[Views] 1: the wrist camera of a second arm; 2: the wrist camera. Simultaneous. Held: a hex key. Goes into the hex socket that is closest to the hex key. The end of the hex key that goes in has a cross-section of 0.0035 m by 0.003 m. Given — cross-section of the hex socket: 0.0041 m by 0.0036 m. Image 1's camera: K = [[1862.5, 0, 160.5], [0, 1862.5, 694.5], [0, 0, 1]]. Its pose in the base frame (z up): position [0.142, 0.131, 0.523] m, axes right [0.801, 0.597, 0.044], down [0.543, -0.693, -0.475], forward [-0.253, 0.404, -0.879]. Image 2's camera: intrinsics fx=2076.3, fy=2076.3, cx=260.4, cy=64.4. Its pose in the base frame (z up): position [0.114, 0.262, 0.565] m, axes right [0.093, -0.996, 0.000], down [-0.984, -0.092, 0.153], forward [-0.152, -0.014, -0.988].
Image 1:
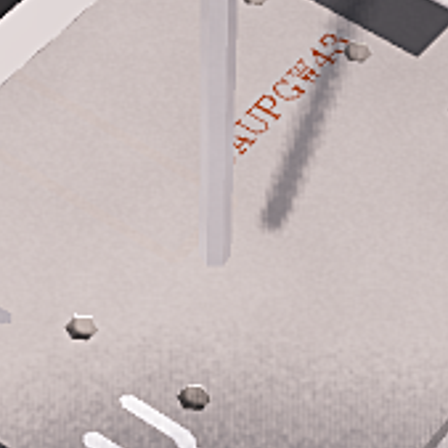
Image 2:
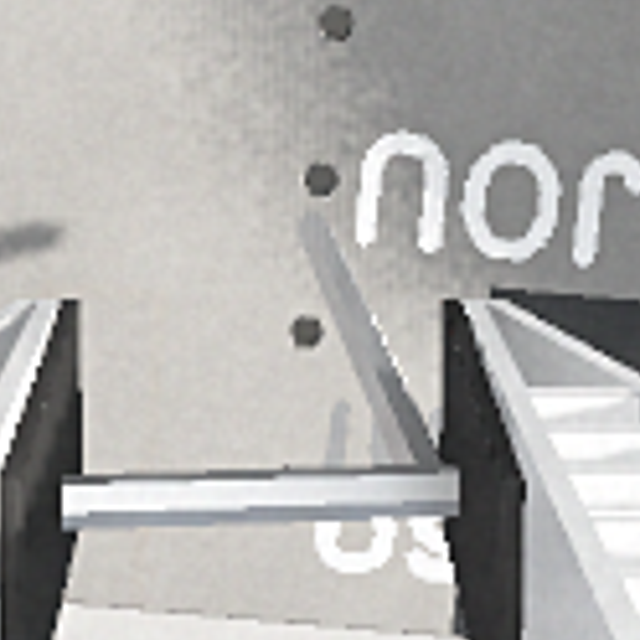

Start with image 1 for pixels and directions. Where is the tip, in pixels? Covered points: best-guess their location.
(215, 256)
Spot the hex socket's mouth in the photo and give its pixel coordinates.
(193, 397)
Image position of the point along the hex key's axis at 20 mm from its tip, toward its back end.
(216, 132)
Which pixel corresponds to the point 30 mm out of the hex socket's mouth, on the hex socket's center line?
(210, 227)
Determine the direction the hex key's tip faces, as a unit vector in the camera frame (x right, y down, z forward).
[0.02, 0.42, 0.91]
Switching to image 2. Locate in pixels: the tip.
(313, 228)
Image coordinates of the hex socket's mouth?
(320, 180)
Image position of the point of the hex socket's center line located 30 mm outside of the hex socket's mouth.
(329, 245)
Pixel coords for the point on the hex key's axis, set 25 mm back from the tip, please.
(345, 300)
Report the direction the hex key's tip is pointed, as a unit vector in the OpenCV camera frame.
[-0.09, -0.17, 0.98]
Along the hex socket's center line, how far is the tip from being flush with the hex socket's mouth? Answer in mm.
24 mm
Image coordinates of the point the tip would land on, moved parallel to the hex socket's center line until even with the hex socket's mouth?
(307, 178)
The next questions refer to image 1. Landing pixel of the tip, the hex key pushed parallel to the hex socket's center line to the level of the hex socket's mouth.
(201, 390)
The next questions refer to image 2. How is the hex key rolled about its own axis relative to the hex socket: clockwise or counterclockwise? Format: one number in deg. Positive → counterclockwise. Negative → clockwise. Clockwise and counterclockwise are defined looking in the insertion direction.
5.3
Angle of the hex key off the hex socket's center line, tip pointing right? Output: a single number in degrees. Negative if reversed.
-5.0
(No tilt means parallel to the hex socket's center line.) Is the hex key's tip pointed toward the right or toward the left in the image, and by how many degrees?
Toward the left, 5.0°
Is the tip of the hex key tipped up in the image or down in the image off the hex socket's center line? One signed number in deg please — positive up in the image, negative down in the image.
1.1
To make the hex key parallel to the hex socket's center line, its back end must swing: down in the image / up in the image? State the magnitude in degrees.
1.1 degrees up
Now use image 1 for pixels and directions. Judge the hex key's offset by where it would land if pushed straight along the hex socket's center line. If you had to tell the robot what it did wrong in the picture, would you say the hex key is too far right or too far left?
I'd say it's too far right.
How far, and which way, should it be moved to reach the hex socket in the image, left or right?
1 mm left
